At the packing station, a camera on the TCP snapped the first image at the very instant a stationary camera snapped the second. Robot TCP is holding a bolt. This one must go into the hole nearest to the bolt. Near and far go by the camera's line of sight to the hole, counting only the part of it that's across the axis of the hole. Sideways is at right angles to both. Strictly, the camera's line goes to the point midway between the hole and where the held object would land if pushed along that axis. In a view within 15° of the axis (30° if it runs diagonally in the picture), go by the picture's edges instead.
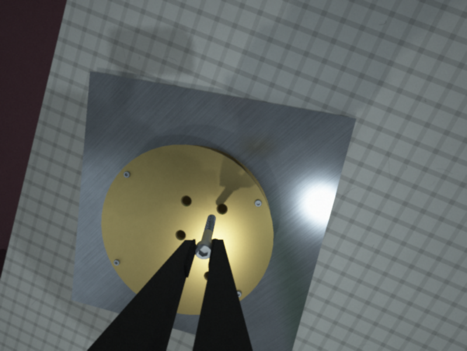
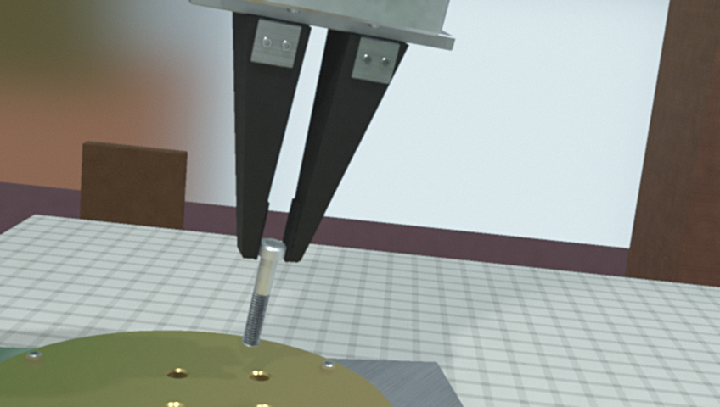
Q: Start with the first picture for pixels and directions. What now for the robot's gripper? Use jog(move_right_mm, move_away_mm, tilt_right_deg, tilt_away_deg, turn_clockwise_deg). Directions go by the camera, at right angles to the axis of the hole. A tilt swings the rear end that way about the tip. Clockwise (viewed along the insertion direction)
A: jog(3.9, -6.1, -9, -5, 0)
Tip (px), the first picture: x=211, y=218
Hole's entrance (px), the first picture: x=222, y=209
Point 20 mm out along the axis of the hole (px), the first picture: x=218, y=215
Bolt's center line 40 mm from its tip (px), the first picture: x=205, y=244
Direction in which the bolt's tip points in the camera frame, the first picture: [0.02, -0.28, 0.96]
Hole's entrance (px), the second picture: x=259, y=376
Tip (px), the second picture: x=250, y=343
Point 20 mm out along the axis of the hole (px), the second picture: x=262, y=334
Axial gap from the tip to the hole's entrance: 17.6 mm
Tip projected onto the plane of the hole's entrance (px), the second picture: x=247, y=379
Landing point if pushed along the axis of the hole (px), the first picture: x=215, y=212
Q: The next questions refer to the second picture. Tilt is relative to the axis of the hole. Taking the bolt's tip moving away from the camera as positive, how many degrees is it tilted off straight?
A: 7°
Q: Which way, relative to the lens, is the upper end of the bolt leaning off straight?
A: Toward the lens
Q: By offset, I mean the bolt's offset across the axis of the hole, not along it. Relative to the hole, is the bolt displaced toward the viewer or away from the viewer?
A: Toward the viewer
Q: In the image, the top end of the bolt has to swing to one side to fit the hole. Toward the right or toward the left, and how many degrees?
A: Toward the left, 8°
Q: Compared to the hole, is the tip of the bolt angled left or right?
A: Left.
